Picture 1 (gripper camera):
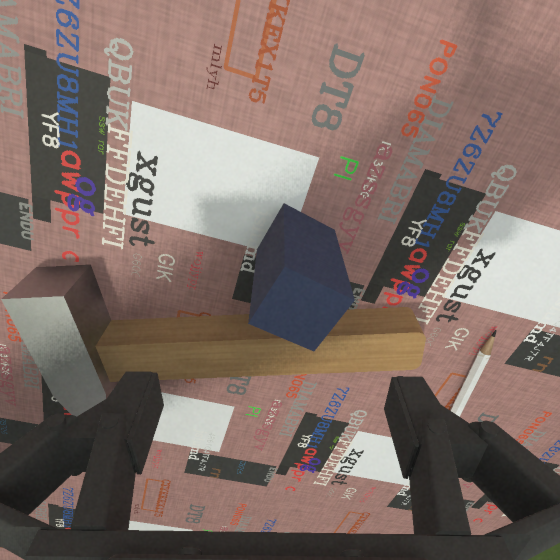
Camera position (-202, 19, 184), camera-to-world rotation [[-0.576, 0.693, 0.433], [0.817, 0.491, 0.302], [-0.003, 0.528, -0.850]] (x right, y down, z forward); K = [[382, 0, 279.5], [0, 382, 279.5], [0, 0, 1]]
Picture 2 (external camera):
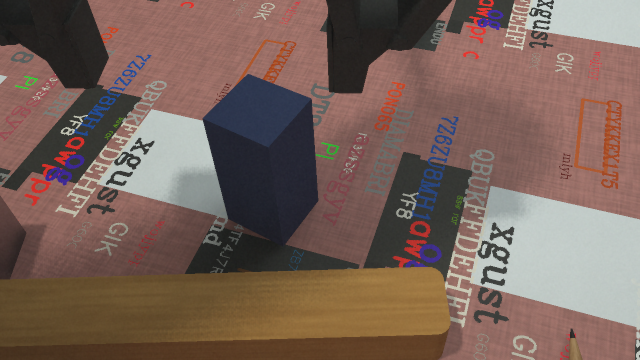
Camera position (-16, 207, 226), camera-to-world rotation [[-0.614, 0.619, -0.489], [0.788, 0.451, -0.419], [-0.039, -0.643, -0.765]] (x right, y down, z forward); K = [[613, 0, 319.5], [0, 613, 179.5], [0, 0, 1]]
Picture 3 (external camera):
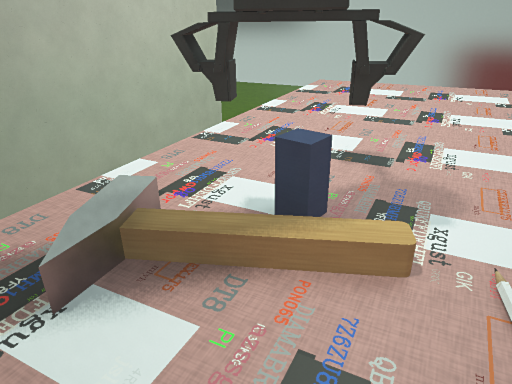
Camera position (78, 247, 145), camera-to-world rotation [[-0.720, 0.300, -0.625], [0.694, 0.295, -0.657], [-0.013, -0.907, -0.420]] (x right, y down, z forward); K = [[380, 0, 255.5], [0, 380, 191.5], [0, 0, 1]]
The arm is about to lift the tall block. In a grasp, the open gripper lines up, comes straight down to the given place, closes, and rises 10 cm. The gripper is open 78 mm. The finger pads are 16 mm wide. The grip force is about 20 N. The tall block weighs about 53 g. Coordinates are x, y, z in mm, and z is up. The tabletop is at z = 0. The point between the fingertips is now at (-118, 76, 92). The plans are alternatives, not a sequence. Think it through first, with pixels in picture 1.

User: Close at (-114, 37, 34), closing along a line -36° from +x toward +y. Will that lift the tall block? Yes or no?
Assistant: Open fingertips: (124, 281) and (283, 232)
Their height above the table: 34 mm
Way in: a finger hits the tall block at (287, 266).
Answer: No

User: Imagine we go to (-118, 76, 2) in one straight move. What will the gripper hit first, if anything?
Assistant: Path of the gripper's tip: (274, 390) to (277, 262)
Height above the table: 92 mm to 2 mm
After 77 mm, the body of the gripper hits the tall block at (250, 319).
Answer: The tall block

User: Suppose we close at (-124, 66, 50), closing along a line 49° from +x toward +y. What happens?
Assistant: Open fingertips: (239, 211) and (286, 362)
Their height above the table: 50 mm
Way in: clear.
The fingers overlap it by 14 mm from their tips.
They meet a corner or a slope.
That's too steep for friction to hold.
Answer: It slips out as the fingers close.

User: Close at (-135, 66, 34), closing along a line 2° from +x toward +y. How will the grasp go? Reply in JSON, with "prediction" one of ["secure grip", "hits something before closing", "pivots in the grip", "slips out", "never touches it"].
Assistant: Open fingertips: (236, 317) and (334, 189)
Their height above the table: 34 mm
Way in: clear.
The fingers overlap it by 30 mm from their tips.
Width at the pads: 30 mm
Once gripped, the pads press on it head-on.
Weight: about 53 g
Center of mass: (297, 270), 11 mm horizontally from the middle of where it's gripped
The pads can hold that.
Answer: {"prediction": "secure grip"}

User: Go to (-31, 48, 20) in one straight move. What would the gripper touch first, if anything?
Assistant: Path of the gripper's tip: (274, 390) to (151, 360)
Height above the table: 92 mm to 20 mm
After 99 mm, a finger hits the hammer at (92, 372).
Answer: The hammer

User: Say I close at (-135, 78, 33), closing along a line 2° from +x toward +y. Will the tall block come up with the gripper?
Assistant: Open fingertips: (256, 326) and (356, 202)
Their height above the table: 33 mm
Way in: clear.
The fingers overlap it by 31 mm from their tips.
Width at the pads: 30 mm
Once gripped, the pads press on it head-on.
Weight: about 53 g
Center of mass: (297, 270), 1 mm horizontally from the middle of where it's gripped
The pads can hold that.
Answer: Yes

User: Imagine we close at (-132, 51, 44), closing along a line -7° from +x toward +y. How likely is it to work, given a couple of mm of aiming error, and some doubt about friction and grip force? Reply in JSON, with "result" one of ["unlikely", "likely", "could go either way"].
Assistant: Open fingertips: (191, 313) and (310, 189)
Their height above the table: 44 mm
Way in: clear.
The fingers overlap it by 21 mm from their tips.
They meet a corner or a slope.
That's too steep for friction to hold.
Answer: {"result": "unlikely"}
